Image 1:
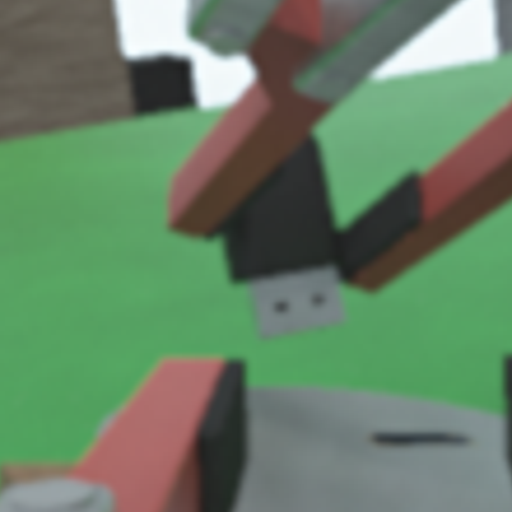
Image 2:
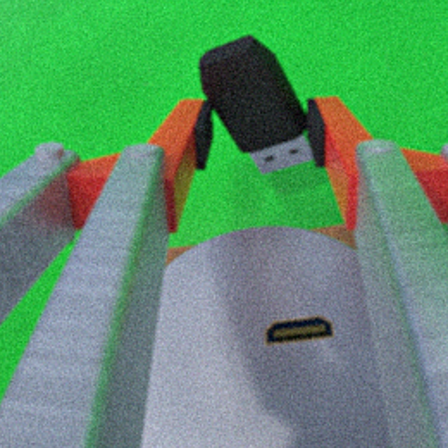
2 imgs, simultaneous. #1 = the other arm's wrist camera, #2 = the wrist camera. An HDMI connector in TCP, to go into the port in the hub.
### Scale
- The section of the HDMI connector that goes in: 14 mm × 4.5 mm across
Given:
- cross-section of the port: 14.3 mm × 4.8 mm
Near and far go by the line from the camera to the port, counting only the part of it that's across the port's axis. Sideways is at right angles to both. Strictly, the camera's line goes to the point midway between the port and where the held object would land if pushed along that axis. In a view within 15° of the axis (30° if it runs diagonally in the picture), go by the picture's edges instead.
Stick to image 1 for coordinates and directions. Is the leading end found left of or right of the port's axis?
Left
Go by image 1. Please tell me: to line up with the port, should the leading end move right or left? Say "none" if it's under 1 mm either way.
Right
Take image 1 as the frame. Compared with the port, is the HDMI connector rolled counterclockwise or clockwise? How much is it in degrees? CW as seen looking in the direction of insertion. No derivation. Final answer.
Clockwise, 2°
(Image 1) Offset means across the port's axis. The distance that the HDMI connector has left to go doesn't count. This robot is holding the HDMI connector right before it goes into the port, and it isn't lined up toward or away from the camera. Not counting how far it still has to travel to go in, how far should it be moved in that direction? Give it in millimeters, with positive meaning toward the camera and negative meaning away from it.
+36.3 mm
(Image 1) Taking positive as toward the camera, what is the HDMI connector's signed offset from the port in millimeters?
-36.3 mm
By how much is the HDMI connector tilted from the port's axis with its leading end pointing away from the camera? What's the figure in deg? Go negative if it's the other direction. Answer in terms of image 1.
-10
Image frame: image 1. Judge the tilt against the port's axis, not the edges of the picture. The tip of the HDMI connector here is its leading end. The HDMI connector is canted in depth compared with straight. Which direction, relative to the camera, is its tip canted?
Toward the camera
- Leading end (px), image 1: [299, 332]
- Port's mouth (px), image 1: [419, 438]
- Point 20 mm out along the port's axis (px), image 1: [440, 284]
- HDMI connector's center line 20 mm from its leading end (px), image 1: [274, 204]
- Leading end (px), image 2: [289, 161]
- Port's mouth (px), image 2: [298, 330]
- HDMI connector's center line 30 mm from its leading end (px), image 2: [233, 64]
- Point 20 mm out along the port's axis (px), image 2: [279, 305]
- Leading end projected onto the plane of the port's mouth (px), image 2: [292, 170]
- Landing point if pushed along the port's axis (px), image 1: [296, 362]
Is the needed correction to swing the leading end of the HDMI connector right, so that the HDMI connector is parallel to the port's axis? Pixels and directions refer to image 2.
No
